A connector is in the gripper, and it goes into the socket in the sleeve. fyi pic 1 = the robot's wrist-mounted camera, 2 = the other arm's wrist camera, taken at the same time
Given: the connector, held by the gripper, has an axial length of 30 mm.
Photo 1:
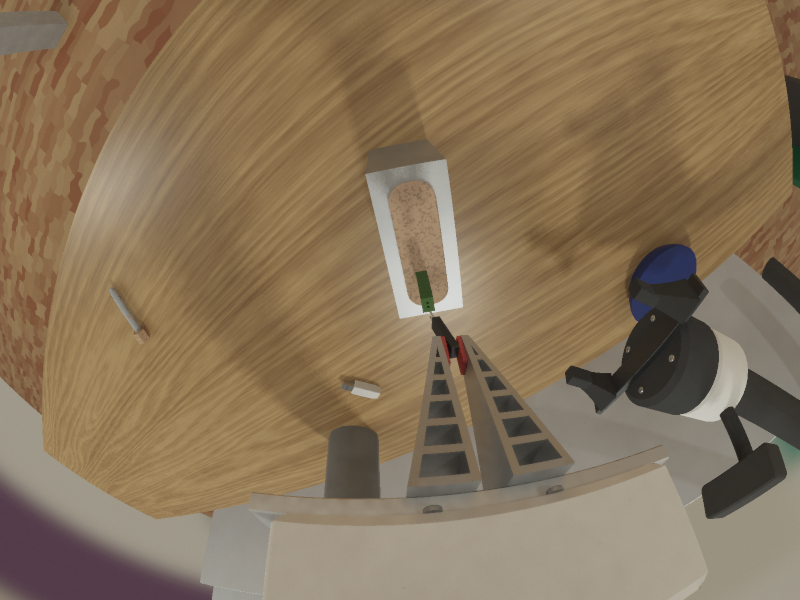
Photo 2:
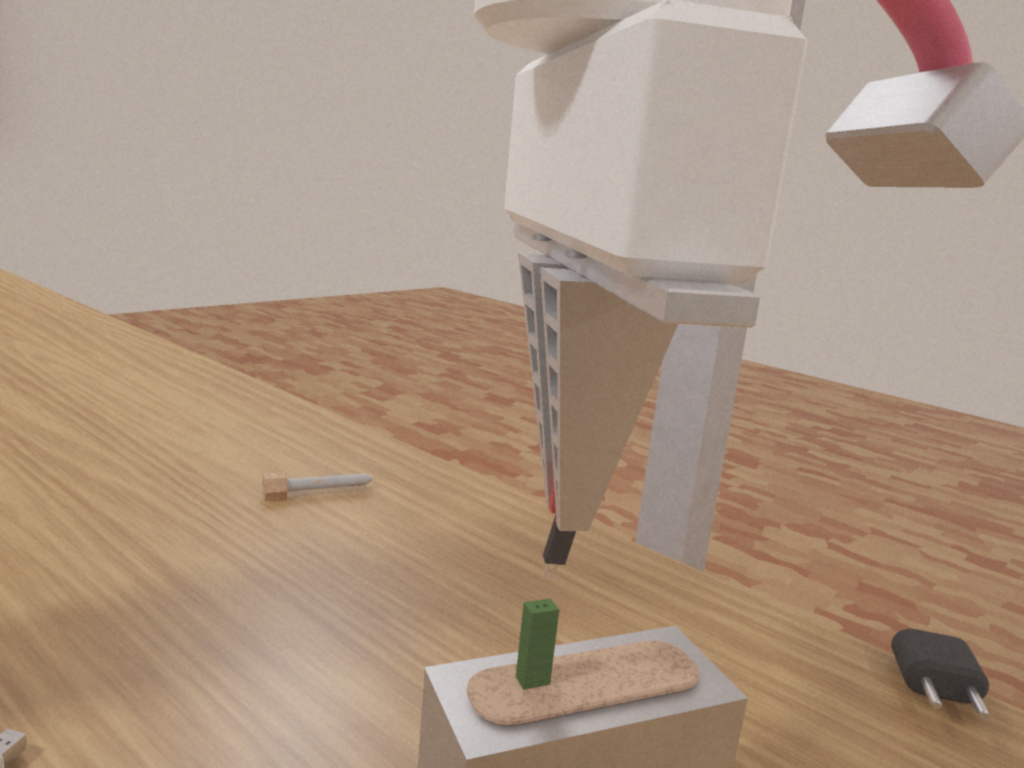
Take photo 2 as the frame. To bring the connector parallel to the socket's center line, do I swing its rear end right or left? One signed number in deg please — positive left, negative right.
+9

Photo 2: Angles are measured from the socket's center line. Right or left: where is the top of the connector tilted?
right

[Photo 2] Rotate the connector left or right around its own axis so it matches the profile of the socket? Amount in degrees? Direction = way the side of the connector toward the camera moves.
Unclear from this view: somewhere between 5° left and 33° right. I'd look again from closer, or from another side.

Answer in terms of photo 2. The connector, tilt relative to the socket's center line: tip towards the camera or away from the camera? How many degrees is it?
Away, 10°

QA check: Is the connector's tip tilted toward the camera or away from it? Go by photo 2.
The tip is tilted 10° away from the camera.

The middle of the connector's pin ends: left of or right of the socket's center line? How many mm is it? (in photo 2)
Right, 0.9 mm

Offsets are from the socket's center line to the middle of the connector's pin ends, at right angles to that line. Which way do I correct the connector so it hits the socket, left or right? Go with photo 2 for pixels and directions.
left
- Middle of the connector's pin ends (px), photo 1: (430, 314)
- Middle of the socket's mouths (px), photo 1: (428, 305)
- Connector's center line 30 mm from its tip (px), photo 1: (454, 352)
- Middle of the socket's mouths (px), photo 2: (541, 605)
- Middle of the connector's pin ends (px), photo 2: (547, 578)
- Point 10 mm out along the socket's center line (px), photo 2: (545, 575)
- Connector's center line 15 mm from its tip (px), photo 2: (560, 538)
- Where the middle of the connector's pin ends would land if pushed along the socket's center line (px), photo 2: (544, 605)
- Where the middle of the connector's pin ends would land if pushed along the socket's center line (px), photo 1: (427, 303)

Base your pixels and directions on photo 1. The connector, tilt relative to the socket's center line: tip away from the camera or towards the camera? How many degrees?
Away, 3°
